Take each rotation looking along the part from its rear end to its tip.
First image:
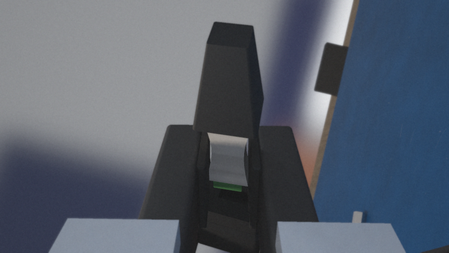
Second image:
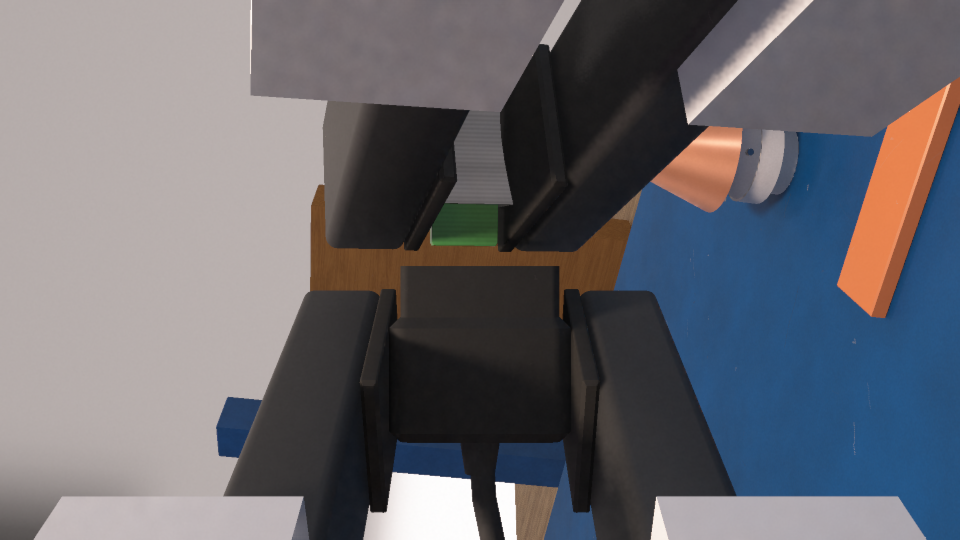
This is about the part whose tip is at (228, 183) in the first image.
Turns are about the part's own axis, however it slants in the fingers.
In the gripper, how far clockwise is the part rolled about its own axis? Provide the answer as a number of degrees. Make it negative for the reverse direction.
10
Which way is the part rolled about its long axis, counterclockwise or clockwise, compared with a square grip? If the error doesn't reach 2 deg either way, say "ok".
clockwise
